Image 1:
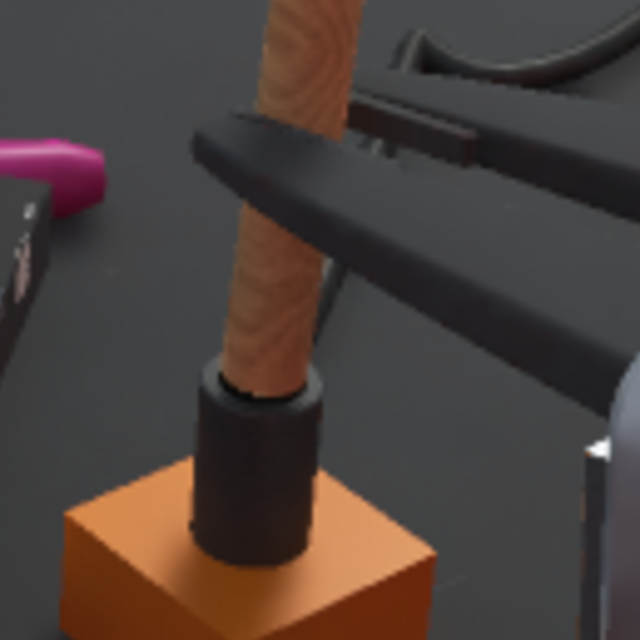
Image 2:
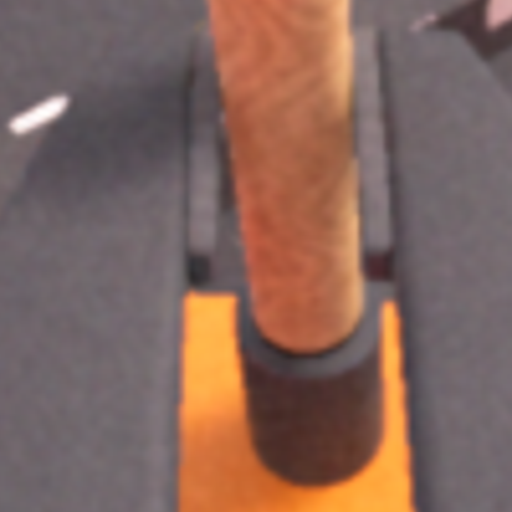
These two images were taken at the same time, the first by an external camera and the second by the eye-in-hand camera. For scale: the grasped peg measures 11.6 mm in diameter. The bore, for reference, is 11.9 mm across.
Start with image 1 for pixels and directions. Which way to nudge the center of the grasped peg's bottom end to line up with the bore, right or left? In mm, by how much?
0.0 mm
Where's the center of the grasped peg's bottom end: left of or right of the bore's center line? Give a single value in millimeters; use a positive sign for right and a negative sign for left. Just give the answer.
0.0
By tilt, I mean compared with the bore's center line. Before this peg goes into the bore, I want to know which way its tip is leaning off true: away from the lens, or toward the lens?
Away from the lens
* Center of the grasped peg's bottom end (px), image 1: (262, 377)
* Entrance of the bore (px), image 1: (262, 380)
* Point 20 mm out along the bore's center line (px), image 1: (273, 251)
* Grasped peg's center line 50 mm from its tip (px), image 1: (309, 54)
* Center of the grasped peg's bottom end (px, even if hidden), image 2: (307, 309)
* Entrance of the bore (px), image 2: (307, 312)
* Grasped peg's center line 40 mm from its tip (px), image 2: (286, 83)
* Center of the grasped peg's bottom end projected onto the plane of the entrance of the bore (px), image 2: (307, 311)
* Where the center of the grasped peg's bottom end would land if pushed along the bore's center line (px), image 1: (262, 379)
